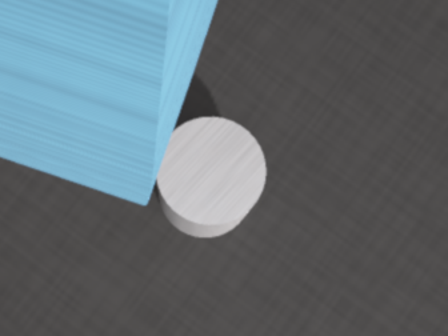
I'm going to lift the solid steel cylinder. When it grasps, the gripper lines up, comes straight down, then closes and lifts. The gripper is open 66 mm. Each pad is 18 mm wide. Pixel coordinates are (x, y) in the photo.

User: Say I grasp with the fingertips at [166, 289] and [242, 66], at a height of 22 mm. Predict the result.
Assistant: It's held firmly, and lifts cleanly.
